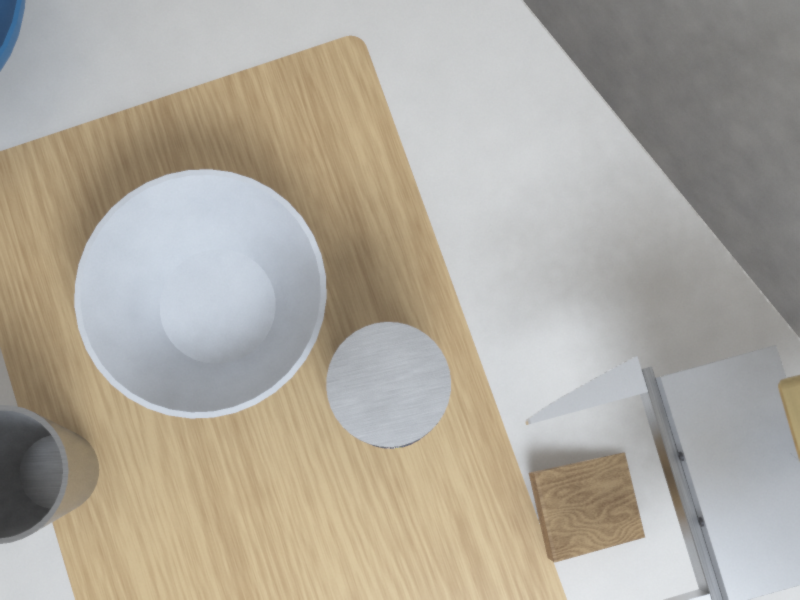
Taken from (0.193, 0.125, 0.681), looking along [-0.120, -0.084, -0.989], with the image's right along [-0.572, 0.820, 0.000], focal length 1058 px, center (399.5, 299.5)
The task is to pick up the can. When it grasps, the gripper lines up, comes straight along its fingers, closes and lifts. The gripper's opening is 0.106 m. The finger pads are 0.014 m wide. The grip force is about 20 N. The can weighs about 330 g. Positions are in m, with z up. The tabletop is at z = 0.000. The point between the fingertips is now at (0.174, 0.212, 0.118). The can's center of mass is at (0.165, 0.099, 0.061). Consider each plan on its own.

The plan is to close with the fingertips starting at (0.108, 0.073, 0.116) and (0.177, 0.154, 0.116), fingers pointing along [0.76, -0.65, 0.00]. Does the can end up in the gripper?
No

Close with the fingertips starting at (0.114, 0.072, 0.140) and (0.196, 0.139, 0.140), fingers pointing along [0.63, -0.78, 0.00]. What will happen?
The fingers miss it, and close on air.

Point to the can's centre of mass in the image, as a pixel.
(389, 391)

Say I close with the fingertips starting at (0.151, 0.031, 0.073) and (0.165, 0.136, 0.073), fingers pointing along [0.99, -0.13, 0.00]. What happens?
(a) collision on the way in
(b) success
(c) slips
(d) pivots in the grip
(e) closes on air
b

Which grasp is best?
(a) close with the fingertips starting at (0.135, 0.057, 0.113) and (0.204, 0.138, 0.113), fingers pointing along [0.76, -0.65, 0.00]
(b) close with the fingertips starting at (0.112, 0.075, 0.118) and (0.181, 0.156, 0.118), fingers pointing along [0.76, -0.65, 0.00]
(a)

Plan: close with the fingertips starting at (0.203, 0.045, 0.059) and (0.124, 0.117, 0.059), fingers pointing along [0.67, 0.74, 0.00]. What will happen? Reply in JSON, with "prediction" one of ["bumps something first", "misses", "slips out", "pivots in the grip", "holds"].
{"prediction": "bumps something first"}
